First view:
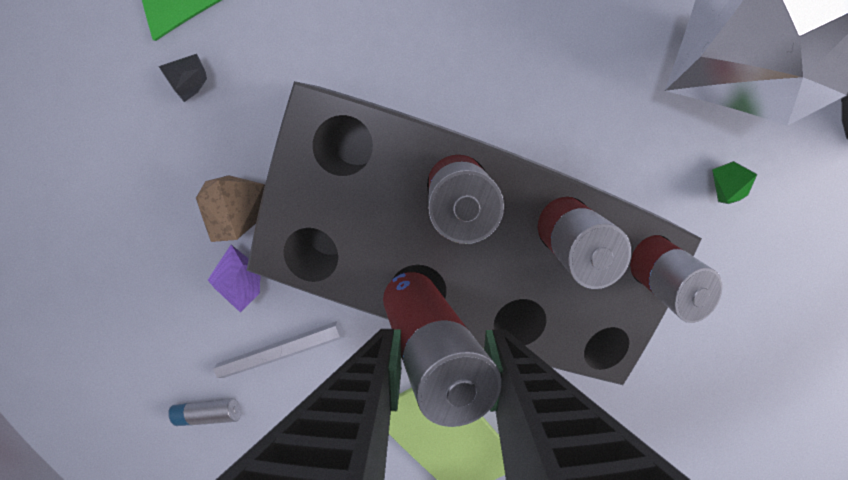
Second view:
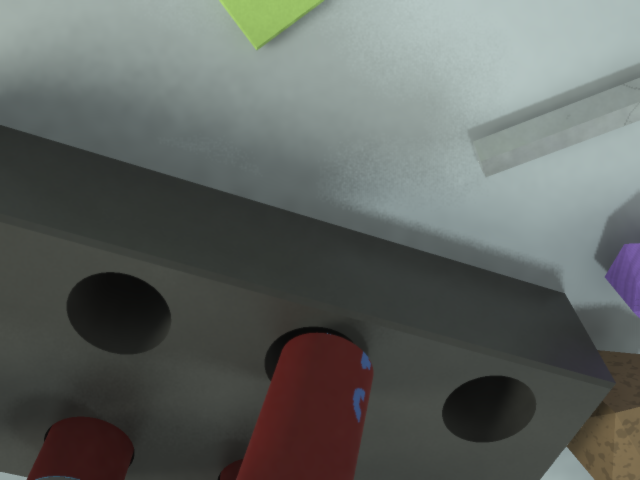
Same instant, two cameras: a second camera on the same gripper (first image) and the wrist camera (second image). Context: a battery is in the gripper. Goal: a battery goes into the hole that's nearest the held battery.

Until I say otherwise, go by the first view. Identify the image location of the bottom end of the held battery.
[410, 298]
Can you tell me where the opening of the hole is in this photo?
[418, 291]
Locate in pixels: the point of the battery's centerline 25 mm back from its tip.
[422, 322]
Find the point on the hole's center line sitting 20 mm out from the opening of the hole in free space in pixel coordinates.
[416, 314]
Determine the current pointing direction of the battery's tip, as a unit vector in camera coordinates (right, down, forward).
[-0.21, -0.20, 0.96]
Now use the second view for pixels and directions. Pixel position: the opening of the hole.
[313, 365]
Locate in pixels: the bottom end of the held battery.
[326, 365]
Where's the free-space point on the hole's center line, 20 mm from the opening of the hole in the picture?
[312, 433]
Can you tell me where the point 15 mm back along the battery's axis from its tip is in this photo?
[311, 420]
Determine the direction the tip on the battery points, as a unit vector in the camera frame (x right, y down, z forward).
[0.21, -0.59, 0.78]
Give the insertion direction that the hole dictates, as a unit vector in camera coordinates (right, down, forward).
[0.00, -0.51, 0.86]
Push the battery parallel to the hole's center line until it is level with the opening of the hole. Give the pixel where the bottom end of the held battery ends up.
[326, 358]
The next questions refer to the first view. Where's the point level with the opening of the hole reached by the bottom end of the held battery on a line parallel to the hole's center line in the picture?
[410, 295]
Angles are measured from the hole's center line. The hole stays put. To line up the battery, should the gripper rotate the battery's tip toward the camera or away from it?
Rotate the tip 7° toward the camera.
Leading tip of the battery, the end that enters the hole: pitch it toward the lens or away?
Toward the lens
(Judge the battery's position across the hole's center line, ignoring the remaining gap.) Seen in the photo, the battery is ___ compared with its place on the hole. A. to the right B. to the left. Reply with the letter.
B
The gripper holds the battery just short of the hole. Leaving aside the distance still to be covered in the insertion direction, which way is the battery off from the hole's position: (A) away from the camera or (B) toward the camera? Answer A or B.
A
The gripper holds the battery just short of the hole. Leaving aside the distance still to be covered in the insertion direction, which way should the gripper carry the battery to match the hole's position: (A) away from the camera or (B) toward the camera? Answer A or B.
B
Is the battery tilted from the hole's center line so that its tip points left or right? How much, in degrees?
12° left
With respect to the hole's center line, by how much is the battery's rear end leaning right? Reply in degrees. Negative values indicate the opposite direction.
+12
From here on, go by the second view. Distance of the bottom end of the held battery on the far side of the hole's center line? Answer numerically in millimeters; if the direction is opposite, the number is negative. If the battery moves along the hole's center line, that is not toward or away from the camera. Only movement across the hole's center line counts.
-1.9
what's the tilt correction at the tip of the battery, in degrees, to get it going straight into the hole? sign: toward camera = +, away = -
-6°
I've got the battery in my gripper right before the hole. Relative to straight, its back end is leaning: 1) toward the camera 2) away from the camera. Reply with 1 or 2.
2
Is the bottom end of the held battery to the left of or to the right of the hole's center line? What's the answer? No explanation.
Right
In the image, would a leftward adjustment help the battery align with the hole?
Yes
